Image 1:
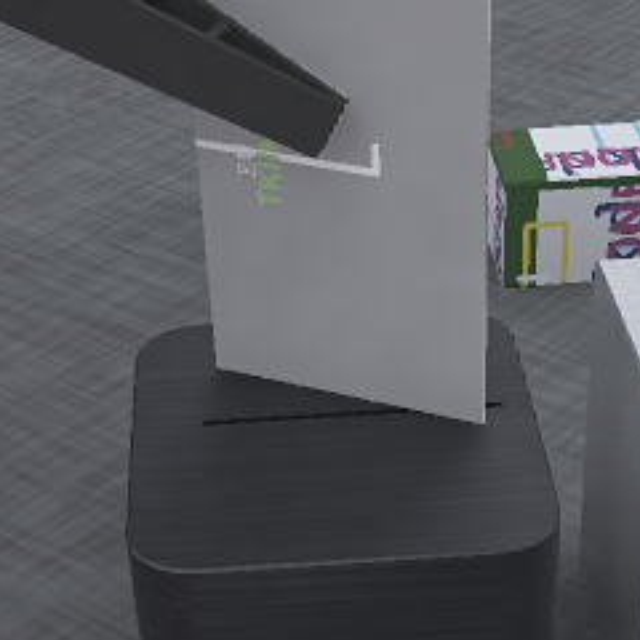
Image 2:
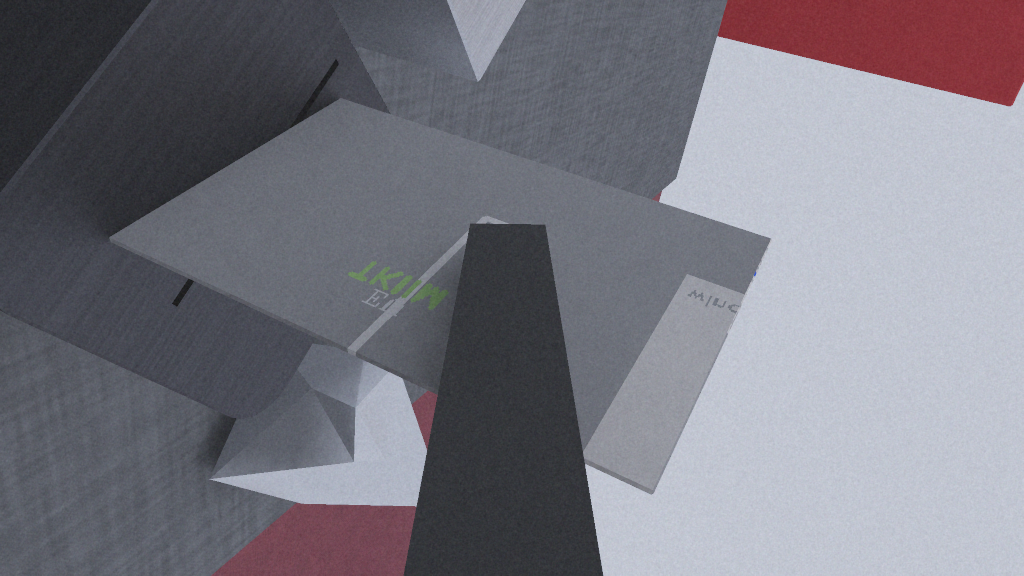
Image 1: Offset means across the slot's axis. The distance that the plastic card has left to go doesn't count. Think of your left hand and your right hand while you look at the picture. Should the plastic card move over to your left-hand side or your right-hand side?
It should move over to the right-hand side.
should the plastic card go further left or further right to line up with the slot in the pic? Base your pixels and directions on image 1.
further right
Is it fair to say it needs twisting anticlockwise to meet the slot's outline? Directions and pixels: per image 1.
Yes
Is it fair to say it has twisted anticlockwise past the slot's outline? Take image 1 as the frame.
No
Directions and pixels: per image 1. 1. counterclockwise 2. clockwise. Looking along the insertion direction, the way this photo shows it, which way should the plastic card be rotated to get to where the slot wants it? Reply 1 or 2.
1
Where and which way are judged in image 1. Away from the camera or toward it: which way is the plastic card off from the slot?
away
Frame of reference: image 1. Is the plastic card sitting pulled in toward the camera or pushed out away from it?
Pushed out away from the camera, 6.4 mm.
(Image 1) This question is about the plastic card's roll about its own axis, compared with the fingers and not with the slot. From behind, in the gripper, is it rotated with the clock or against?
with
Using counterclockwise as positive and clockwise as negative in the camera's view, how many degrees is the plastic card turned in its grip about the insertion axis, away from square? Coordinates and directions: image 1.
-4°
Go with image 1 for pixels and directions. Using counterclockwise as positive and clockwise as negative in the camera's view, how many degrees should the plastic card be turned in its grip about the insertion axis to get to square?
+4°
